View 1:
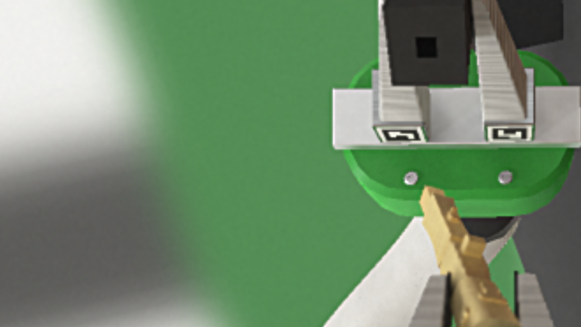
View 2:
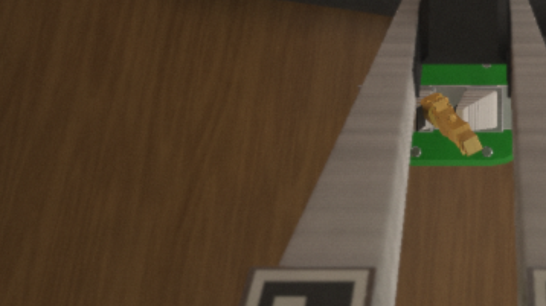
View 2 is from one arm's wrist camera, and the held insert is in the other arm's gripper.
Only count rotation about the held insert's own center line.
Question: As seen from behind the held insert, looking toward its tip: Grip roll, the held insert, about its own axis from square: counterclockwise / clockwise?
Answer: Clockwise

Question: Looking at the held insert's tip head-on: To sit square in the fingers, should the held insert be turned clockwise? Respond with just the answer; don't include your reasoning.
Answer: Yes

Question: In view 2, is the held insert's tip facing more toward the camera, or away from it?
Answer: Toward
